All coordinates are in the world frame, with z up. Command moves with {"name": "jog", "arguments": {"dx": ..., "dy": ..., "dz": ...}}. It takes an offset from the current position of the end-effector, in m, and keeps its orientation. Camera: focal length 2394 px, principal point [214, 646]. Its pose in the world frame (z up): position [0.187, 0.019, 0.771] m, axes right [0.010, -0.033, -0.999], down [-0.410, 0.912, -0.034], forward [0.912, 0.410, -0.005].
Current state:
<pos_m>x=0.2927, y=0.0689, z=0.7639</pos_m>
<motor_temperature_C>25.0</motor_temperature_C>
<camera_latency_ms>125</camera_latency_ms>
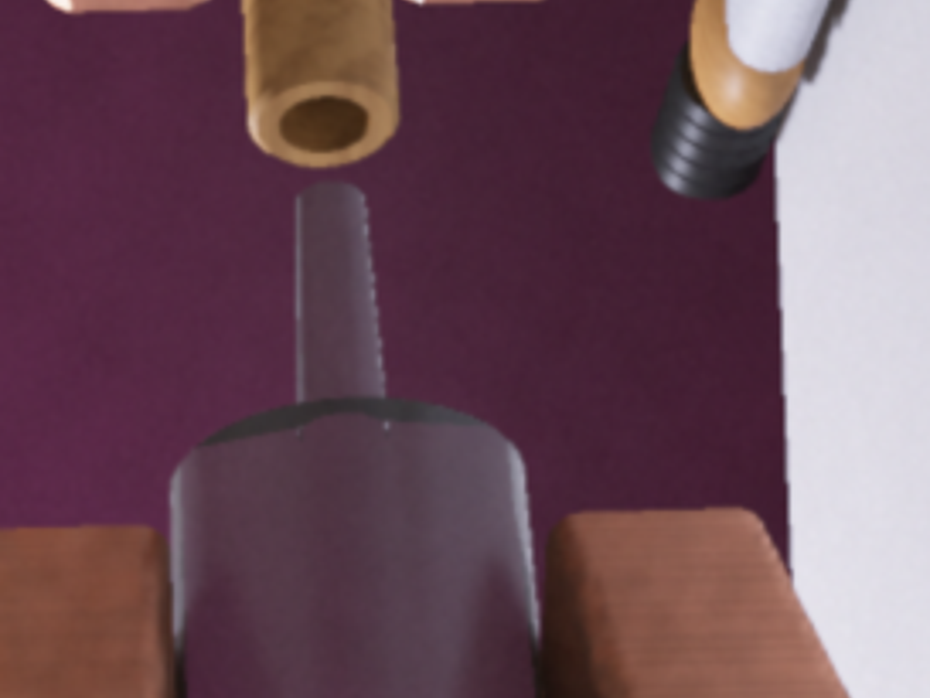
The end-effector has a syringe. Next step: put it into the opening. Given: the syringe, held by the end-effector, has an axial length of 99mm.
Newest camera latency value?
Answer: 125 ms
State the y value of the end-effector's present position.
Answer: 0.0689
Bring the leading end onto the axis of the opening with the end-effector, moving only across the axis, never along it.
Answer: {"name": "jog", "arguments": {"dx": 0.0000, "dy": 0.0000, "dz": 0.0001}}
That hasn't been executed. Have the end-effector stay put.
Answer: {"name": "jog", "arguments": {"dx": 0.0000, "dy": 0.0000, "dz": 0.0000}}
